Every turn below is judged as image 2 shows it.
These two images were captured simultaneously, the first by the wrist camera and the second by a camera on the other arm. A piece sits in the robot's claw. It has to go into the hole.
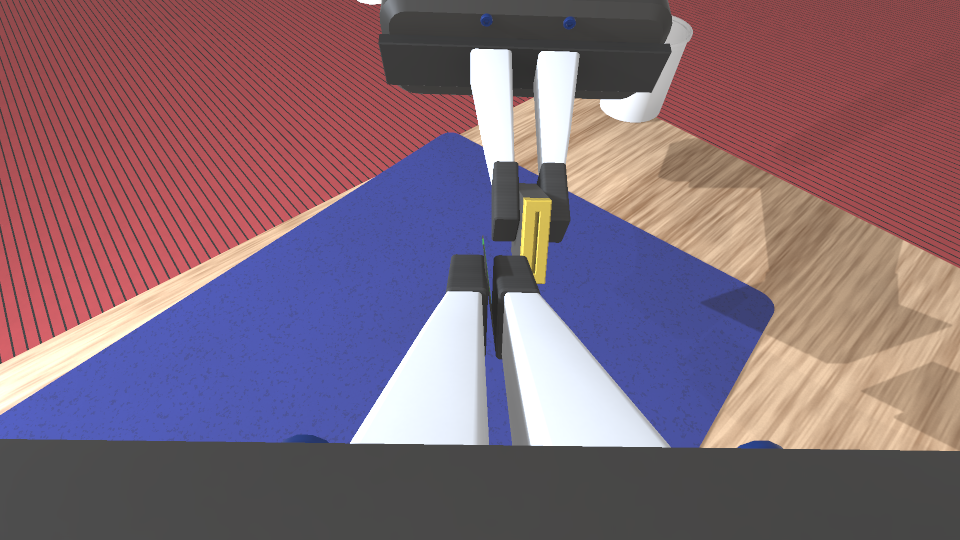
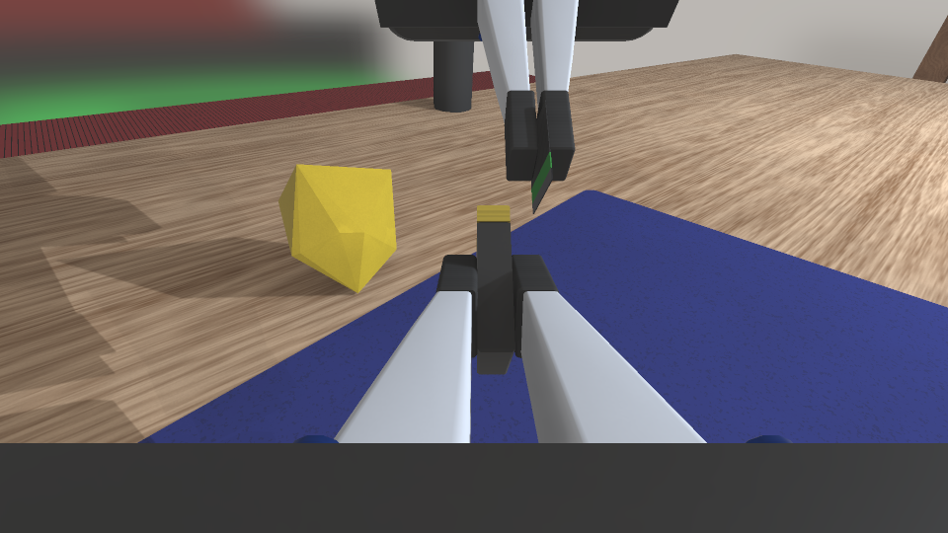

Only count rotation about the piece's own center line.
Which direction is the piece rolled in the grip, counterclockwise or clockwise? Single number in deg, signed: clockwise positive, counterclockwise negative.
9
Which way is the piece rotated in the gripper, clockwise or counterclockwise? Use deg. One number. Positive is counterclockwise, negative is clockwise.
-9
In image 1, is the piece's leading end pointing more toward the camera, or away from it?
Away
